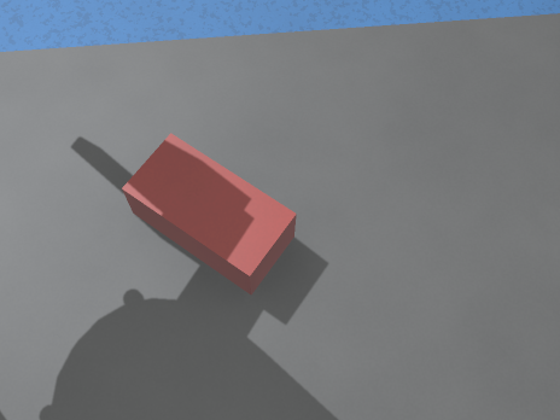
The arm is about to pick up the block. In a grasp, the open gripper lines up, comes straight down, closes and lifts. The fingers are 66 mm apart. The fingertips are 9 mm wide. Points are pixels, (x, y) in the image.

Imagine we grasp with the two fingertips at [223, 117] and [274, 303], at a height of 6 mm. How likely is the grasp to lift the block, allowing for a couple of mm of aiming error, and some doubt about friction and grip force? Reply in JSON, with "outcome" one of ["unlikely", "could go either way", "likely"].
{"outcome": "could go either way"}
